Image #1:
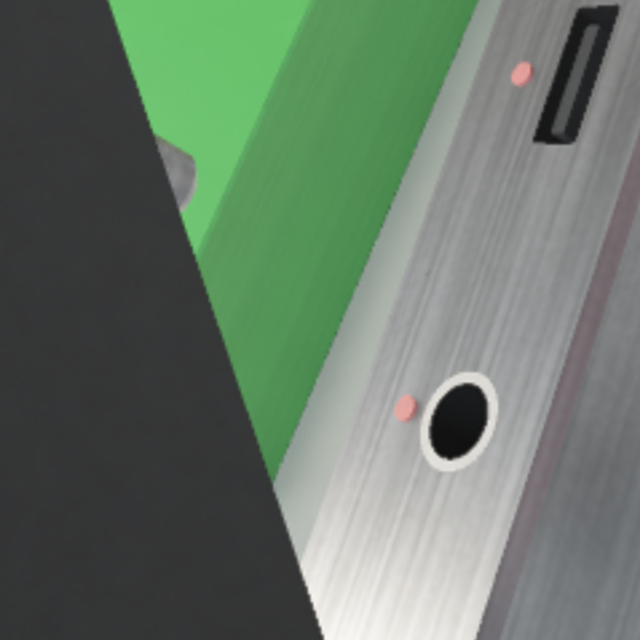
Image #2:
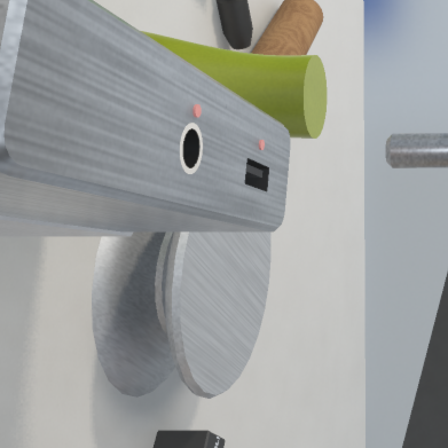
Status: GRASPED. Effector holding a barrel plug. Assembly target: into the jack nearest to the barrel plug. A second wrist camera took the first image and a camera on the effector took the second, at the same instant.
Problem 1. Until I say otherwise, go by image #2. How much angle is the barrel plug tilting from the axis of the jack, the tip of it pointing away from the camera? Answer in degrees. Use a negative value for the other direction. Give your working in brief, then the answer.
If it were straight, the barrel plug would be seen about 79° from end-on
It's seen about 80° from end-on
Its back end leans 80 - 79 = 1° further from the camera, so its tip points nearer to the camera
Final answer: -1
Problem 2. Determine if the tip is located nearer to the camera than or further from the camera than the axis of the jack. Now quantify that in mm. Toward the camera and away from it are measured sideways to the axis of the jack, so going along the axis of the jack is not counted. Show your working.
Image #2: tip at (387, 150), jack at (191, 148)
Image #1: tip at (179, 193), jack at (458, 421)
Let g be the gap along the axis, d the offset away from image #2's camera, and s the offset downward in image #2
s ≈ 0.4 mm
In image #2 it looks 28.2 mm out along the axis: 0.91 g + 0.4 d = 28.2
In image #1 it looks -4.5 mm across the axis (down is positive): -0.93 d - 0.36 s = -4.5
Solving: g = 28.9 mm, d = 4.7 mm
Final answer: 4.7 mm further
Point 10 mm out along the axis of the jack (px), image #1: (358, 365)
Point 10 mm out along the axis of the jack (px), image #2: (257, 148)
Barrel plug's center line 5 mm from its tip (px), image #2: (419, 150)
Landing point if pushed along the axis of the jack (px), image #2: (204, 150)
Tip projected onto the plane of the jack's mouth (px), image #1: (474, 361)
